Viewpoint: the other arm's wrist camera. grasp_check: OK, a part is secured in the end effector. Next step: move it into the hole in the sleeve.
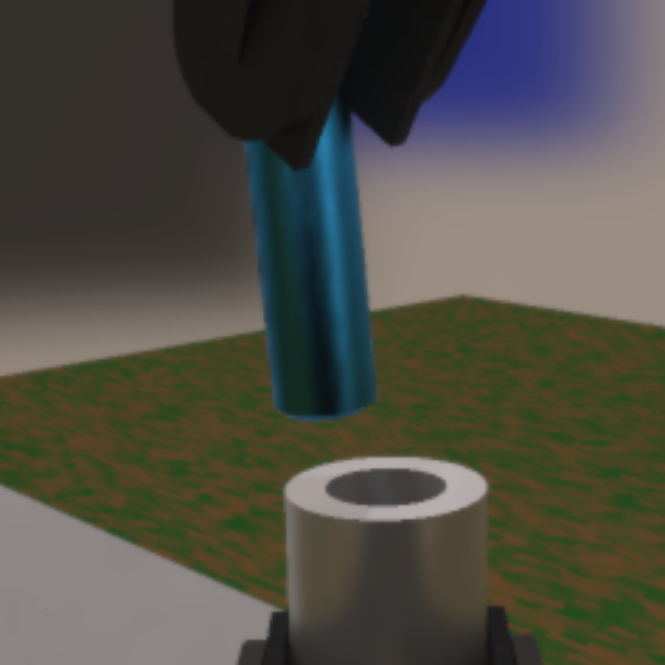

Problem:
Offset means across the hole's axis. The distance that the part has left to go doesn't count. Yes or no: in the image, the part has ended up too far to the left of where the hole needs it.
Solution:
Yes
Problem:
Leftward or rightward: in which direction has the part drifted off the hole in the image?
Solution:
Leftward
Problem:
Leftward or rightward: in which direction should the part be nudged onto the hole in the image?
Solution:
Rightward
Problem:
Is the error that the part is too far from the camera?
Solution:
Yes
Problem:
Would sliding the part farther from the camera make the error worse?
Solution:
Yes
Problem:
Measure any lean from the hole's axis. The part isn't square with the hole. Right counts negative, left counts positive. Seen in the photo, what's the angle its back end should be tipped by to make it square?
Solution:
-4.1°
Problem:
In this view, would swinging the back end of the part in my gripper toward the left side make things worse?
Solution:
Yes
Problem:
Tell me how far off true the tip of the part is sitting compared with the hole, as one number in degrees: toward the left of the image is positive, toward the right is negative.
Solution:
-4.1°
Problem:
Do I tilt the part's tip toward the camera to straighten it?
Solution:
Yes.
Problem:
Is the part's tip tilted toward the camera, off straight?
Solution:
No.
